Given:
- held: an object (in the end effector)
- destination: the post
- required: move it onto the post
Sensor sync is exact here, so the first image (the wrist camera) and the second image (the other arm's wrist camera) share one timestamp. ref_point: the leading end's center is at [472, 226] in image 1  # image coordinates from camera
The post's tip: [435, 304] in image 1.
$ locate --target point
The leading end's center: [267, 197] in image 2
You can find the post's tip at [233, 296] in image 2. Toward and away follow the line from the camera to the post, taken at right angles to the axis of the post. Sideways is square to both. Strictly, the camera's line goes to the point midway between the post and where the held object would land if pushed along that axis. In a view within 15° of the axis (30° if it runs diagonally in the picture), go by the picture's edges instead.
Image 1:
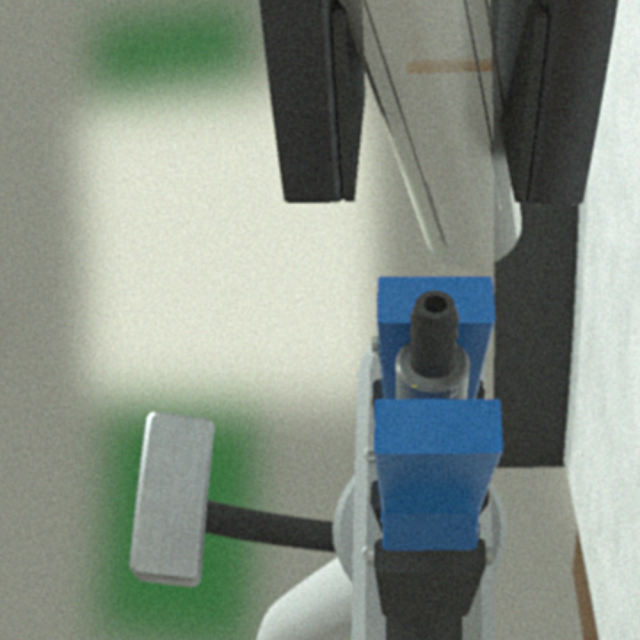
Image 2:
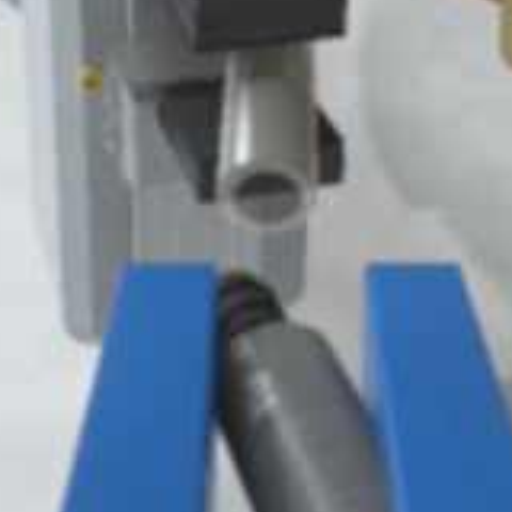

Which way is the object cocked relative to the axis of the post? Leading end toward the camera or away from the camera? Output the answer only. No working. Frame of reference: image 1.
away

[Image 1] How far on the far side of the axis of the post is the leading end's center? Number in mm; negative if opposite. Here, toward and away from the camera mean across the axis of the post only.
-11.2

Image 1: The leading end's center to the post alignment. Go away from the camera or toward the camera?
away

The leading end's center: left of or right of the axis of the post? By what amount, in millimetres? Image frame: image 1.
4.8 mm right
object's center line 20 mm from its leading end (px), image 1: [448, 127]
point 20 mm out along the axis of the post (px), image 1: [438, 209]
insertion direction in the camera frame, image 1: [0.00, 0.70, 0.71]
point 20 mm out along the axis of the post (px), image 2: [190, 206]
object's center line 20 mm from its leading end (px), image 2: [270, 102]
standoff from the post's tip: 26.0 mm
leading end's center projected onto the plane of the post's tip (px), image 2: [332, 310]
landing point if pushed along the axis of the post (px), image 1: [461, 356]

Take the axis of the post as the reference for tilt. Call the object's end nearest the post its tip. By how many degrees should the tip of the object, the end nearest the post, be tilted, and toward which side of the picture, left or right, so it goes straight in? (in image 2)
21.0° to the right

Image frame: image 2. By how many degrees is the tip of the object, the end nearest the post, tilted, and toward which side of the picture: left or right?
21.0° to the left
